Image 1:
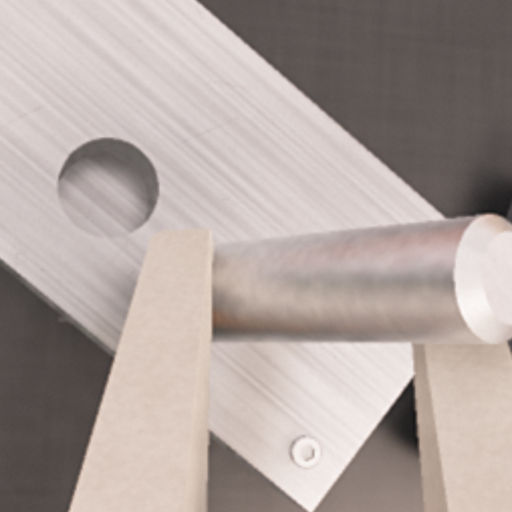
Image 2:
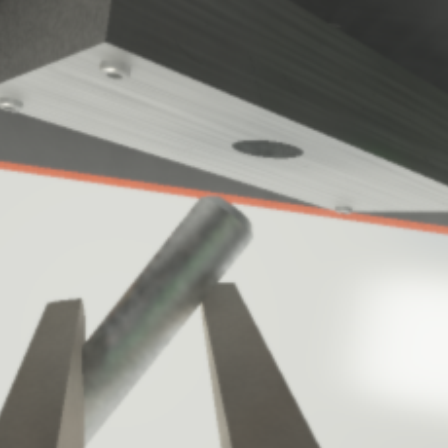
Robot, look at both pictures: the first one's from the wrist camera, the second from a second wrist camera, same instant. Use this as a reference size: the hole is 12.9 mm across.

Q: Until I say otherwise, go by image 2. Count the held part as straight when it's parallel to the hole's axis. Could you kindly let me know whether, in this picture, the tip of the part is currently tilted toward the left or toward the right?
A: The tip is tilted toward the right.

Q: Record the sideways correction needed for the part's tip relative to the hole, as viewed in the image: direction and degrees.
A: Left, 30°

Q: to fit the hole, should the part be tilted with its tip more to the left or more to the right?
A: left

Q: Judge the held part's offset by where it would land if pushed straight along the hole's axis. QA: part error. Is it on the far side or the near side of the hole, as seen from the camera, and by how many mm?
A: Near side, 14.9 mm

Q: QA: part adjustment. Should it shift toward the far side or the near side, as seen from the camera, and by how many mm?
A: Far side, 14.9 mm

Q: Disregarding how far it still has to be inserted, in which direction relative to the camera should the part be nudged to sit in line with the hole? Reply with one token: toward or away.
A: away

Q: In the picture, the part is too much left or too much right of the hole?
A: Too much left
